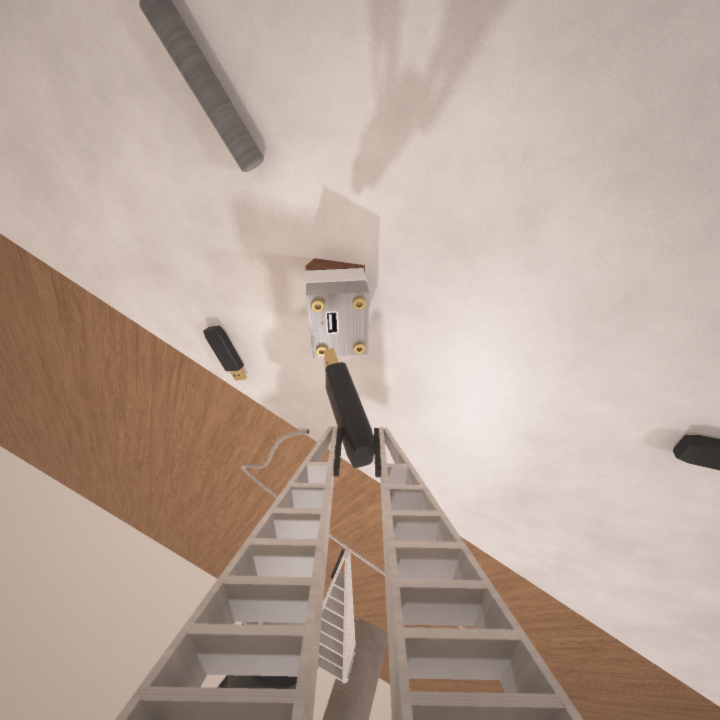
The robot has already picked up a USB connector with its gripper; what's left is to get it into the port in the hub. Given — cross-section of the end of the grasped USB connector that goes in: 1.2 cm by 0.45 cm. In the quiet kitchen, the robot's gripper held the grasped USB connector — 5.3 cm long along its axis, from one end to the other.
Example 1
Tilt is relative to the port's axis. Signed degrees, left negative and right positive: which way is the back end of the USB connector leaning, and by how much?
+11°
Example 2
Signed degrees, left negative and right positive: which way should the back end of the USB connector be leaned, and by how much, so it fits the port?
-11°
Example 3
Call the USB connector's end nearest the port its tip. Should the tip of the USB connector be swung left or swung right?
It should be swung right.
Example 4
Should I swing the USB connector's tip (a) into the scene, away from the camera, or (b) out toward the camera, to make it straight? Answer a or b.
a
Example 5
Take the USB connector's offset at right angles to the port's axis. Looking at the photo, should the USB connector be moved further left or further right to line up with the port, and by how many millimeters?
Further right, 3.1 mm
